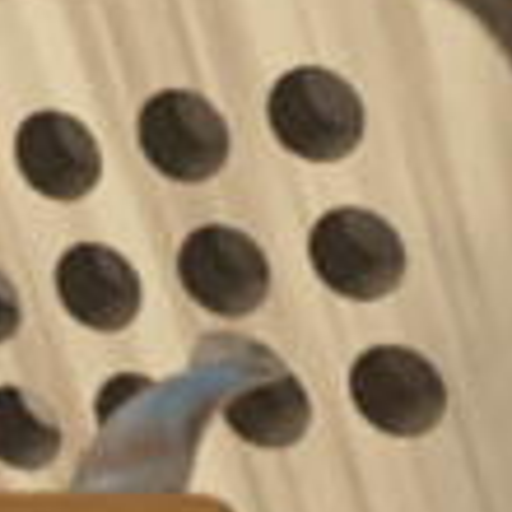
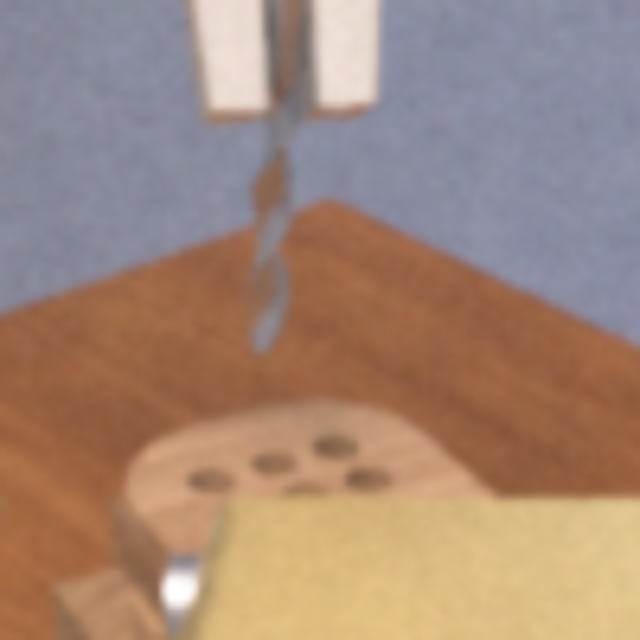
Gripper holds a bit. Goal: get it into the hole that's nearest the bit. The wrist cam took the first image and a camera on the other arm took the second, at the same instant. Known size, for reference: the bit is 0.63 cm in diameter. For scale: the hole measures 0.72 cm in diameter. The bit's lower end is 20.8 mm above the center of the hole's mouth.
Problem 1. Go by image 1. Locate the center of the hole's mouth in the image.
[356, 254]

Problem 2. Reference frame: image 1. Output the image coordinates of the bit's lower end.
[242, 354]

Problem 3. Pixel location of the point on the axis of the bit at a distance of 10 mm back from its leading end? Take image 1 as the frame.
[171, 429]

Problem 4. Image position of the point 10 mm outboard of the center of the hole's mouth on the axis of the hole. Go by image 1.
[306, 310]

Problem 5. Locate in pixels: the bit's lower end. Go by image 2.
[262, 341]

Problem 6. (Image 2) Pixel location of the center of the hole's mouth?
[274, 464]

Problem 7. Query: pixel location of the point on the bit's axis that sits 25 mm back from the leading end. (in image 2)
[273, 186]

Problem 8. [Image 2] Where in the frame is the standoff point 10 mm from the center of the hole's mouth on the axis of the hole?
[273, 405]

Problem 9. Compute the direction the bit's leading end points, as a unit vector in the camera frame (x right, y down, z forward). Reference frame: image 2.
[-0.11, 0.86, 0.49]

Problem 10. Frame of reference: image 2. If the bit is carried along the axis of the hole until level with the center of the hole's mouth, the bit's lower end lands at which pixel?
[263, 465]

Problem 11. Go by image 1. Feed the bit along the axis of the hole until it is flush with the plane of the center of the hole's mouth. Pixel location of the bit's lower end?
[354, 231]

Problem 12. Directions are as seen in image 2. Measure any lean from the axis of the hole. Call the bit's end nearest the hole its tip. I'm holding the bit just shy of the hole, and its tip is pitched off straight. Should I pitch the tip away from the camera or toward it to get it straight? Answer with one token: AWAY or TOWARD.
TOWARD

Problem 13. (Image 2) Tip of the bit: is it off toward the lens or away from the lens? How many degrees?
Away from the lens, 3°

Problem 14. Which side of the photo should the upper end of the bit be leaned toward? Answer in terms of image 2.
The left.

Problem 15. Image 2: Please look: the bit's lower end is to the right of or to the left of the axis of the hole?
Left

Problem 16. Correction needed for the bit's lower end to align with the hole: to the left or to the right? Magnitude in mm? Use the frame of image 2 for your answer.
1.6 mm right

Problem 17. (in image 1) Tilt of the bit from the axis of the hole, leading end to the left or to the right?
Right

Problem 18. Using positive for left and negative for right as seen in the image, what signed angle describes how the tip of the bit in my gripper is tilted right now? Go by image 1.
-3°

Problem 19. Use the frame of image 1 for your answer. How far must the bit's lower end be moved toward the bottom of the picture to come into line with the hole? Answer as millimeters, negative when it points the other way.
1.6

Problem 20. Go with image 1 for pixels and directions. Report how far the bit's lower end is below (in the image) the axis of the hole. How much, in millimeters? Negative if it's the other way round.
-1.6
